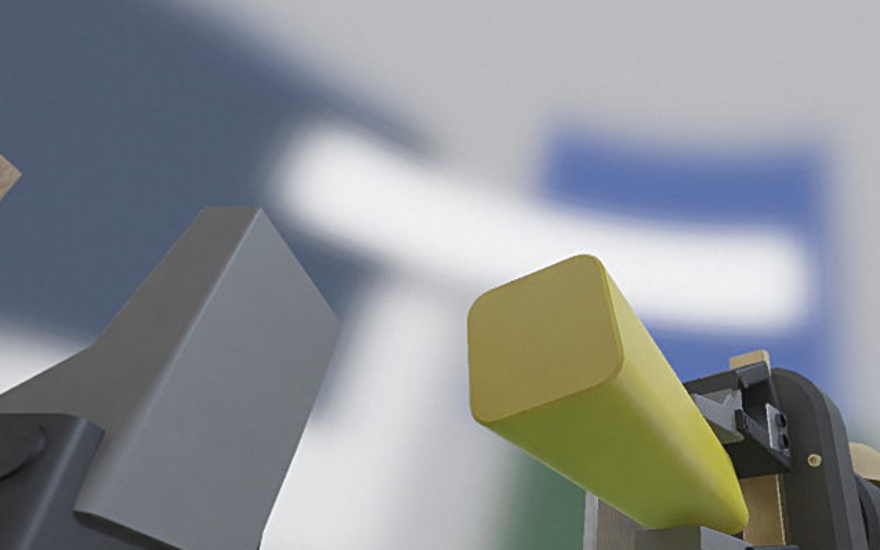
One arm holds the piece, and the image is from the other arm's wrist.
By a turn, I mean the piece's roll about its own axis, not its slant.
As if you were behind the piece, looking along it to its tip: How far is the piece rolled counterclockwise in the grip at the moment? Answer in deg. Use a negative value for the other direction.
-14

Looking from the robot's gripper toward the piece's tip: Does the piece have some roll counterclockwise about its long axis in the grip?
no

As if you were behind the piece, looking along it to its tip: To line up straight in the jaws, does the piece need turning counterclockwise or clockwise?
counterclockwise
